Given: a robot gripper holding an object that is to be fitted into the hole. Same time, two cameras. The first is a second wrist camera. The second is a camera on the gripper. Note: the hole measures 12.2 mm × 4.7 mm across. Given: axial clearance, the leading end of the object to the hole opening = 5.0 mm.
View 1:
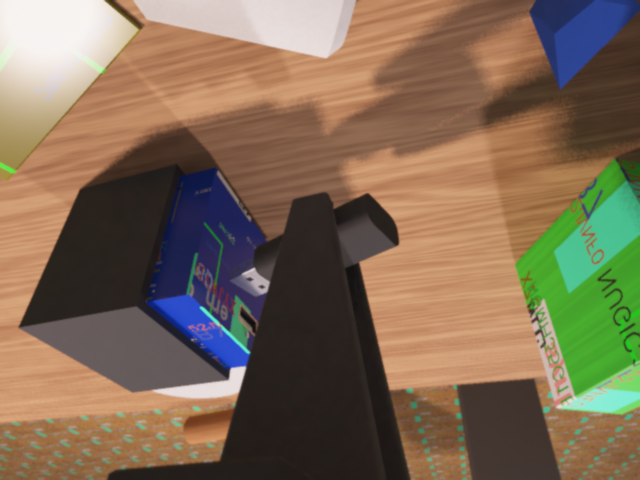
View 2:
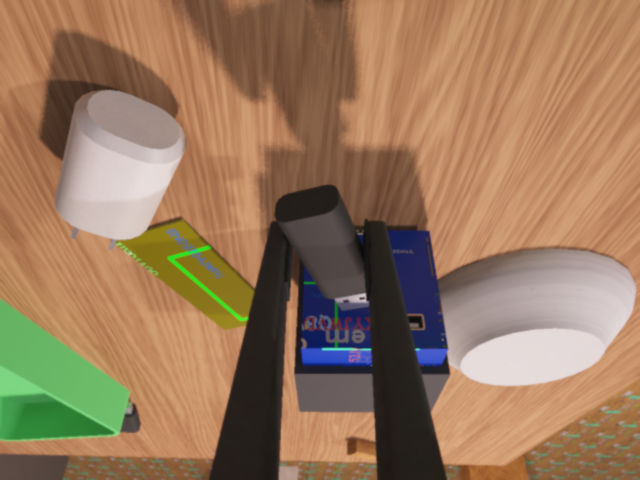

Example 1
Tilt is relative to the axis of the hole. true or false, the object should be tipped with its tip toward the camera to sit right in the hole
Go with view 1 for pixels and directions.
true

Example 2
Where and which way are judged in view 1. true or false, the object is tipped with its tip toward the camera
false

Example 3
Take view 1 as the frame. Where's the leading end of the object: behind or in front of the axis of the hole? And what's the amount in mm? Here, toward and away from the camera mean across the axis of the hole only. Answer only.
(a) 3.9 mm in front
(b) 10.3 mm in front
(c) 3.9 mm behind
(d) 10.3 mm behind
b

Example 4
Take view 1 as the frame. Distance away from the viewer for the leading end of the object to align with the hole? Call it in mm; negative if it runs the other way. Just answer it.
10.3

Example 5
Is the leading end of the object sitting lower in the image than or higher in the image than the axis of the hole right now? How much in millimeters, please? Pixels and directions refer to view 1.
higher, 12.2 mm

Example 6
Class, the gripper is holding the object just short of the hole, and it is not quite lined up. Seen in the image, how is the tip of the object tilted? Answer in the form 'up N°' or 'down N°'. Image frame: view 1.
down 10°

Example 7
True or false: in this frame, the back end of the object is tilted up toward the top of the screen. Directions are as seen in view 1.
True

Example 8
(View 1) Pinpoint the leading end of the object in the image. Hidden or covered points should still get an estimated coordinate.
[243, 283]

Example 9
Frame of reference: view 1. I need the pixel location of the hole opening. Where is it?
[248, 320]

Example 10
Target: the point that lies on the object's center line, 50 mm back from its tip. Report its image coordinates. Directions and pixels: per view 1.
[381, 220]

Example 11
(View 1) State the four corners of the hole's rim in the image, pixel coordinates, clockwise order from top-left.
[240, 305], [256, 322], [255, 335], [239, 318]

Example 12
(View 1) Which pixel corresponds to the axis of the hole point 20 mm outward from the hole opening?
[304, 311]

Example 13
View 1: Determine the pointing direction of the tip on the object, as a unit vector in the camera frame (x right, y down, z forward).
[-0.81, 0.37, 0.46]

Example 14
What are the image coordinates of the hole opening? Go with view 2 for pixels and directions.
[404, 321]

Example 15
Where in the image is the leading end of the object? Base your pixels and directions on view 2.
[358, 302]

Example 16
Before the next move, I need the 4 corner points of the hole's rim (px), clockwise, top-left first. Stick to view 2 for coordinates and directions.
[385, 315], [421, 315], [423, 328], [386, 328]

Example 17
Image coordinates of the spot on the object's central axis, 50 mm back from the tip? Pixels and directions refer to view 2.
[306, 204]

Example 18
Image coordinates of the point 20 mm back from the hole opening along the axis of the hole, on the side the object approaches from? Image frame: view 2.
[412, 290]

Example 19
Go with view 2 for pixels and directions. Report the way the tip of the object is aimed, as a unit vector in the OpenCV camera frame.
[0.31, 0.59, 0.75]

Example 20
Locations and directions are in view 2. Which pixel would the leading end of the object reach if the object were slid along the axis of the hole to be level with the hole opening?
[357, 309]

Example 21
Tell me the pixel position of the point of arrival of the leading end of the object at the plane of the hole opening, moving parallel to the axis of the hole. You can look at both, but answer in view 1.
[228, 285]

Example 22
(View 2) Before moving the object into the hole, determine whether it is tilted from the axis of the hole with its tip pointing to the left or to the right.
right

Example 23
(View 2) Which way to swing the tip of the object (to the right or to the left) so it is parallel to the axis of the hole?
left
